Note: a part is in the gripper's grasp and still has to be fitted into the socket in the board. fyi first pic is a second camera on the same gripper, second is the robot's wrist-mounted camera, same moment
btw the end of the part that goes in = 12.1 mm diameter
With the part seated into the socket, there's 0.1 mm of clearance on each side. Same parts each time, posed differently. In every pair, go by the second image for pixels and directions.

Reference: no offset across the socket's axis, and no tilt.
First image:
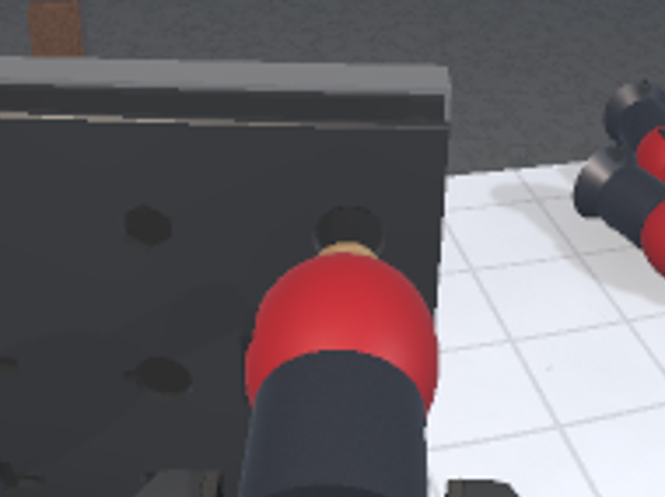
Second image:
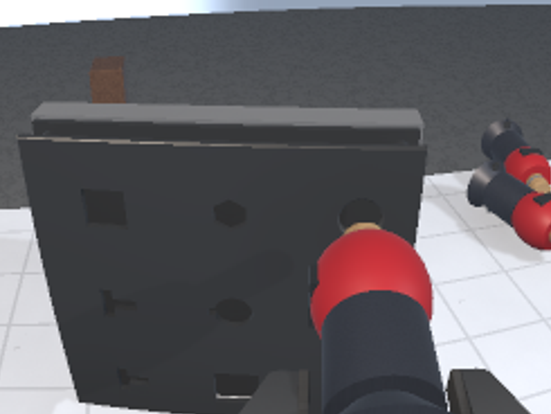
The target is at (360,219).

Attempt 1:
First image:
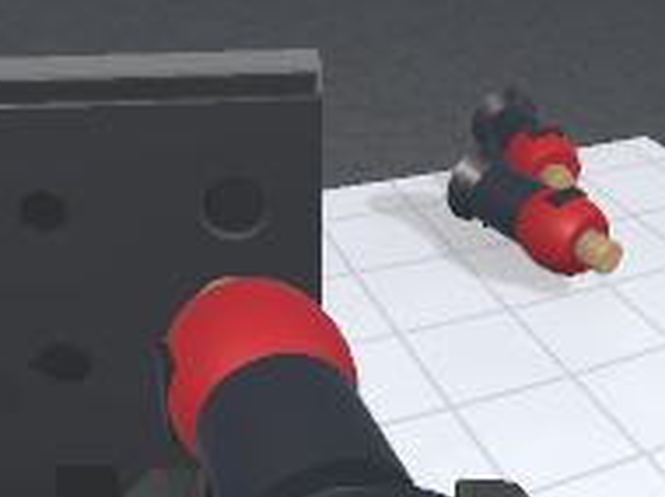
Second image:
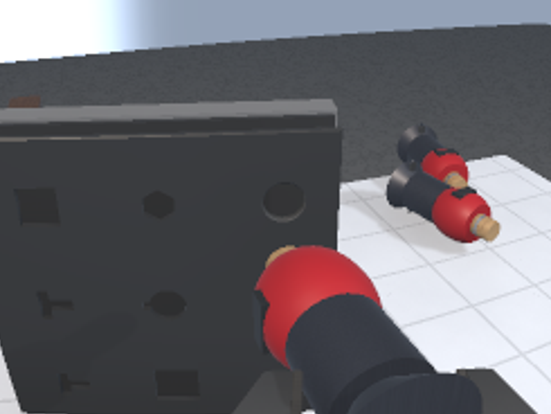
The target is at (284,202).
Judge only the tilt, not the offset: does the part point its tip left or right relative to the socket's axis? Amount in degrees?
12 degrees left
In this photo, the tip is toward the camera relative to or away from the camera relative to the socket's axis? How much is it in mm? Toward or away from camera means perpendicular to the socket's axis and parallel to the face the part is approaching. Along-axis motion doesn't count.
7 mm away
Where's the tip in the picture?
(286,265)
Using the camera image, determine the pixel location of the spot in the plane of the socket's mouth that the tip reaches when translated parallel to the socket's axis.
(277,224)

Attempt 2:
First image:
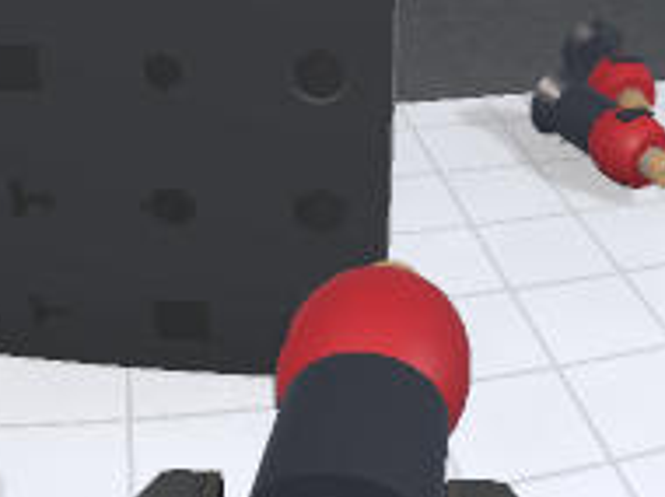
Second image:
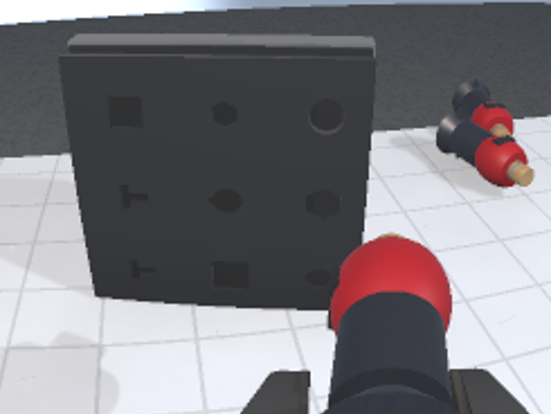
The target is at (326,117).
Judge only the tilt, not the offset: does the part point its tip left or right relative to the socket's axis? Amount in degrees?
6 degrees right
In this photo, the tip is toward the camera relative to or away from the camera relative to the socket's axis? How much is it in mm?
13 mm away
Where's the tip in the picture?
(390,251)
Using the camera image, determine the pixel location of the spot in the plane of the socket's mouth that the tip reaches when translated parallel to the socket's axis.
(368,144)
